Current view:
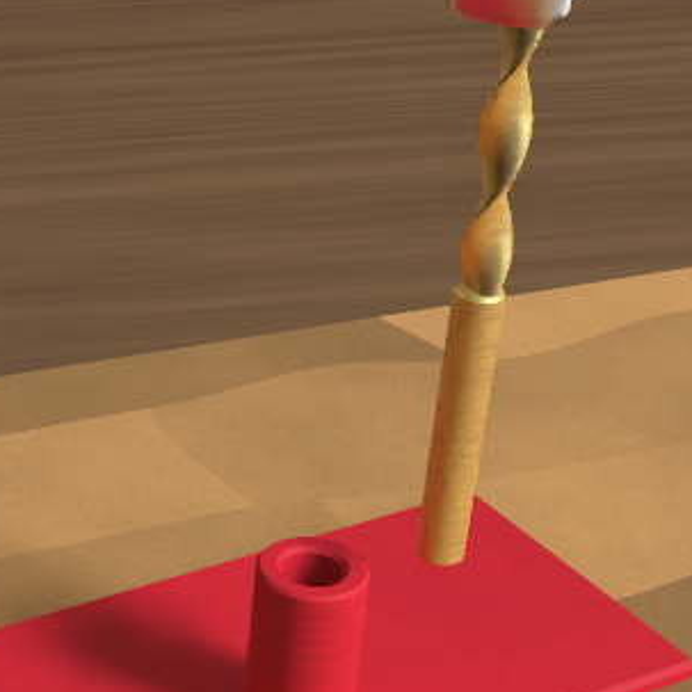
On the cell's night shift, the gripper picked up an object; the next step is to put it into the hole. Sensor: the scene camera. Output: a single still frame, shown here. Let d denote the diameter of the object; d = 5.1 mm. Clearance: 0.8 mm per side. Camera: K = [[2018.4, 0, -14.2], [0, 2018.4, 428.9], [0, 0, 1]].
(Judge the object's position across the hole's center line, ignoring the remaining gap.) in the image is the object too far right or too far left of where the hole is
too far right
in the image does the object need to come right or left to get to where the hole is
left
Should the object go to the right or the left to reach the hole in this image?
The left
